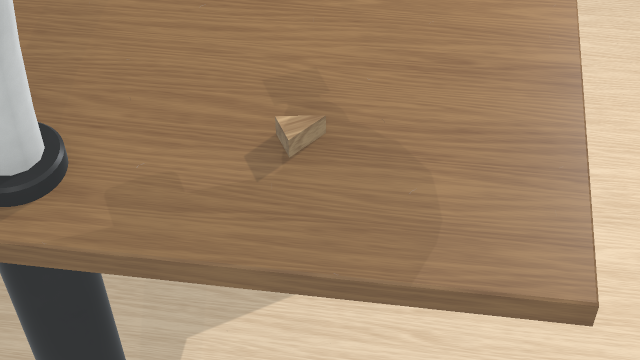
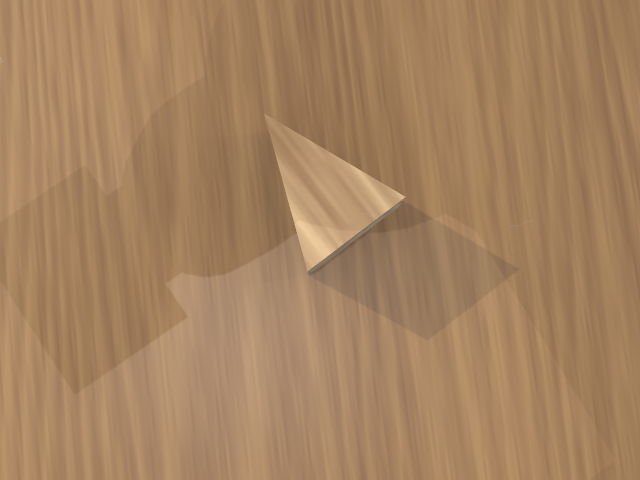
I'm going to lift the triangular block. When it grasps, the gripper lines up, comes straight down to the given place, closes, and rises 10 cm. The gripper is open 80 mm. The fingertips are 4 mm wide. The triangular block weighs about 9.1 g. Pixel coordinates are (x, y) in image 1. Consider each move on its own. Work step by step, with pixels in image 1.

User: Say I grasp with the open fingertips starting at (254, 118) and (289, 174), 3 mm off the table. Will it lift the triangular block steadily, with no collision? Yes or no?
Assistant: Way in: clear.
Between the pads: nothing. They close 7 mm to the side of it.
Answer: No

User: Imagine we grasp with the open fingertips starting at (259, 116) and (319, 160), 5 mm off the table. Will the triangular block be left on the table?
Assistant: Way in: clear.
The fingers overlap it by 16 mm from their tips.
Width at the pads: 30 mm
Once gripped, the pads press on it head-on.
Weight: about 9.1 g
Center of mass: (296, 132), 10 mm horizontally from the middle of where it's gripped
The pads can hold that.
Answer: No

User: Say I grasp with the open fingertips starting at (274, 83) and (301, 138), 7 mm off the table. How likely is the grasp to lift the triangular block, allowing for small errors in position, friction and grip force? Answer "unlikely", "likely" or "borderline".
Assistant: Way in: a finger hits the triangular block at (299, 127).
Answer: unlikely

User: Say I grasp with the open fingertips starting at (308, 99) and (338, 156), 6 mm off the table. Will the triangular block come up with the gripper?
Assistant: Way in: clear.
The fingers overlap it by 15 mm from their tips.
Width at the pads: 3 mm
Once gripped, the pads press on it about 20° from head-on.
Weight: about 9.1 g
Center of mass: (296, 132), 25 mm horizontally from the middle of where it's gripped
The pads can hold that.
Answer: Yes

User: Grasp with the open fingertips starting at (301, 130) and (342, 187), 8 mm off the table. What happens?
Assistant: Way in: a finger hits the triangular block at (302, 118).
Answer: A finger hits the triangular block on the way in.
